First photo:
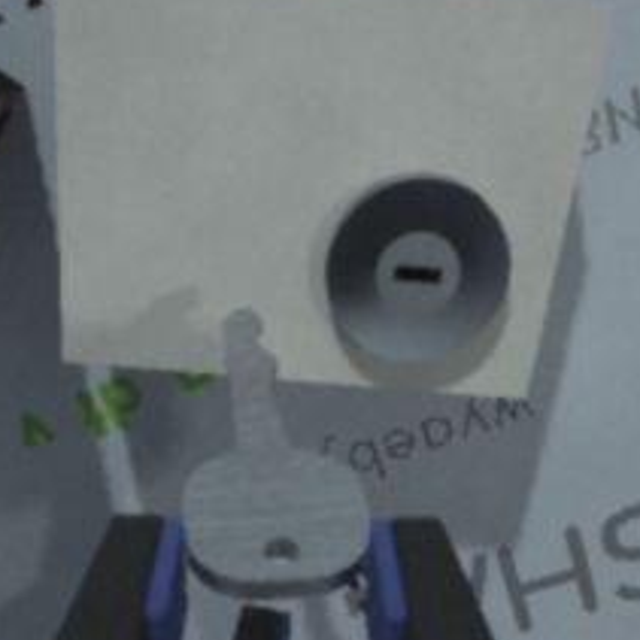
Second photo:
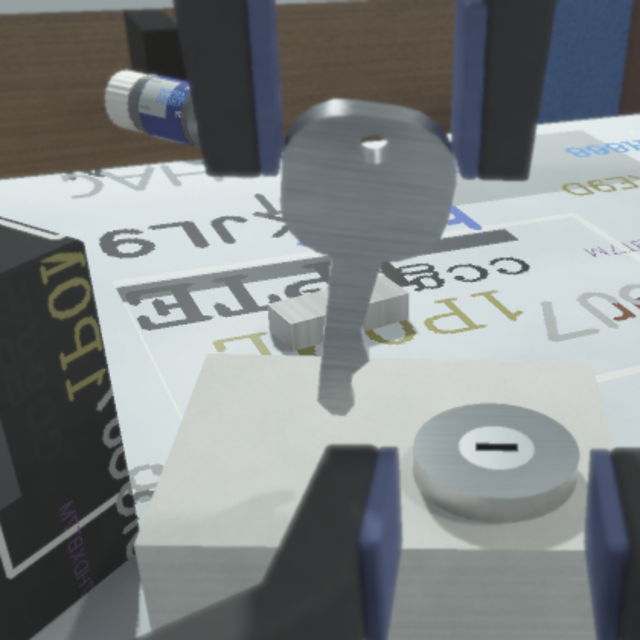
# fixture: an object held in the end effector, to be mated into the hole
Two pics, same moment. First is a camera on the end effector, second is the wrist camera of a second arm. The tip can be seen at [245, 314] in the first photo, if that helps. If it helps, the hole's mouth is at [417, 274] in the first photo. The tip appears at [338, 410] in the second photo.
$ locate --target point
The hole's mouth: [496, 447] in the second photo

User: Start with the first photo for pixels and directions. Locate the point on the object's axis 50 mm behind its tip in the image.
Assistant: [280, 558]
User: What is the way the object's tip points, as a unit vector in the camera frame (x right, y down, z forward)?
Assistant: [-0.10, -0.71, 0.69]
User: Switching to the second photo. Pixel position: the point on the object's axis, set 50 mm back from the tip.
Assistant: [373, 144]
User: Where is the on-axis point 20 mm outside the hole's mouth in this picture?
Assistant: [504, 347]
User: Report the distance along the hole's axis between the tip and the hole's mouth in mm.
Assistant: 10.6 mm
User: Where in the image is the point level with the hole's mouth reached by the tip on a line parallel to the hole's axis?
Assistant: [340, 463]
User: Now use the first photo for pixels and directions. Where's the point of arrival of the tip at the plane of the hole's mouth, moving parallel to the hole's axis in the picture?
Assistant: [247, 295]
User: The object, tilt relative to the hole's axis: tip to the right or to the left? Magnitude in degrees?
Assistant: Left, 3.2°
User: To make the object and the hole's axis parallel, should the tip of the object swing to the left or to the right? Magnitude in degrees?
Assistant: Right, 3.2°
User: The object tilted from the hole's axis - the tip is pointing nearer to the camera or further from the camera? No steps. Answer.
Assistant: Nearer
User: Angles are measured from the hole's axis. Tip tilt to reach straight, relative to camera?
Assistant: 17.2° away from the camera.
